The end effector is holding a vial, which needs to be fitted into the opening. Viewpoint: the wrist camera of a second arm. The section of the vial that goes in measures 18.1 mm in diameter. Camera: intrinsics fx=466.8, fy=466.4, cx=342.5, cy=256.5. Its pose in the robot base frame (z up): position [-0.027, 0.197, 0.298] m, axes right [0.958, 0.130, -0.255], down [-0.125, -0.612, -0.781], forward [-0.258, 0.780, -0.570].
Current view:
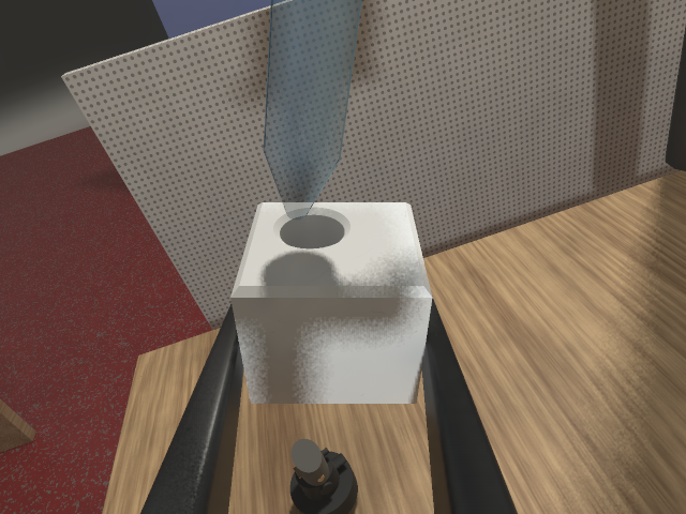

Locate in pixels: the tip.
(296, 216)

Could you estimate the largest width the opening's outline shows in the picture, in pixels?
65 px

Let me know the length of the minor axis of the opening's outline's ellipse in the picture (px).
35 px

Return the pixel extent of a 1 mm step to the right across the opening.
3.5

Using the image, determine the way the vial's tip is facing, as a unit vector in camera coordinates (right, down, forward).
[-0.13, 0.86, 0.49]

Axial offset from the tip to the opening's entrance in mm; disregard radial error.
10.8 mm

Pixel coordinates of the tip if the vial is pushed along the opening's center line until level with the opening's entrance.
(298, 251)

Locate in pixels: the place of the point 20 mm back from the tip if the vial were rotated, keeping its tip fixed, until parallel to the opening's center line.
(291, 140)

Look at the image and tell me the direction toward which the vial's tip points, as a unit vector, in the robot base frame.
[-0.36, -0.17, -0.92]

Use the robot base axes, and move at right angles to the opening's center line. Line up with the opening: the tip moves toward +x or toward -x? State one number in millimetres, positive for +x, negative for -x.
+1.1

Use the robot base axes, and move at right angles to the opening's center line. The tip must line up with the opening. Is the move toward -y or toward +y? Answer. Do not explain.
+y

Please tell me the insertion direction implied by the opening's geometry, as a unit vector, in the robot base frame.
[-0.25, -0.03, -0.97]

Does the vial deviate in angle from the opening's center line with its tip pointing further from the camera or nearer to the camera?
nearer

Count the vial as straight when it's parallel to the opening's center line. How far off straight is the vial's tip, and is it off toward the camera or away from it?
6°, toward the camera

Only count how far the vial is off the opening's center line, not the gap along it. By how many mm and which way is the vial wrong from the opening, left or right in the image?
4.0 mm left

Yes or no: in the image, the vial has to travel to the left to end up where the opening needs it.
No

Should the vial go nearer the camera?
No

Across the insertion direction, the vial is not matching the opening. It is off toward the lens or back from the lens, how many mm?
Toward the lens, 11.8 mm.

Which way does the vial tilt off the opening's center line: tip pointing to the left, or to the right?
left

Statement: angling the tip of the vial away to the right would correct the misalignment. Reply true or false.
true
